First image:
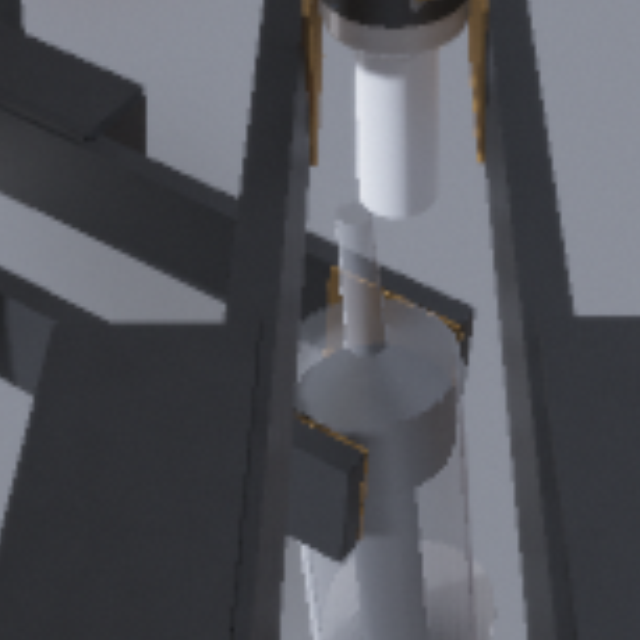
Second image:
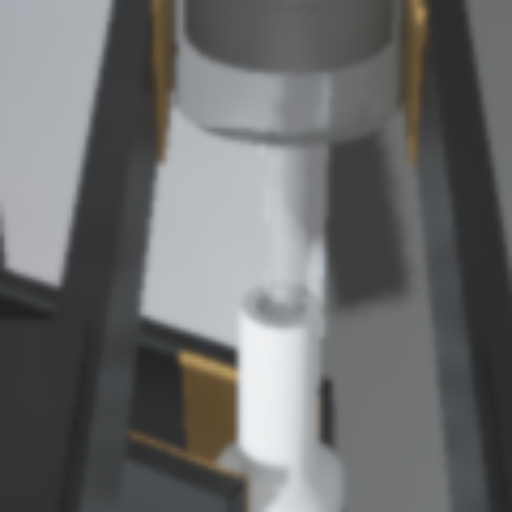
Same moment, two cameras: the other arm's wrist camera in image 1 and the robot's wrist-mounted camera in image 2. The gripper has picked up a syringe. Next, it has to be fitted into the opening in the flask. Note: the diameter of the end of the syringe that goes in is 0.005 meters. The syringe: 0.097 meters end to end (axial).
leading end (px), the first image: (353, 213)
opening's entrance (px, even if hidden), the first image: (398, 192)
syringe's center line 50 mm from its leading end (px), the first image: (383, 515)
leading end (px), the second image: (287, 293)
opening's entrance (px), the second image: (281, 305)
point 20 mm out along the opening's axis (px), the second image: (284, 145)
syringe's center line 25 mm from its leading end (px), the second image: (288, 71)
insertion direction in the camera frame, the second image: [-0.01, 0.89, 0.45]
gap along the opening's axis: 6.1 mm
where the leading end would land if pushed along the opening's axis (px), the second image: (286, 341)
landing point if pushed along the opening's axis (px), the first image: (352, 171)
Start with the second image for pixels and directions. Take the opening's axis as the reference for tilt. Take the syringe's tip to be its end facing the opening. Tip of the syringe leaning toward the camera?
Yes
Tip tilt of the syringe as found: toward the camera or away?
As found, the tip is tilted 3.6° toward the camera.
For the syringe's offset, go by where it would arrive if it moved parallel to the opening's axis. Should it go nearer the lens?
No
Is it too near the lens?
Yes
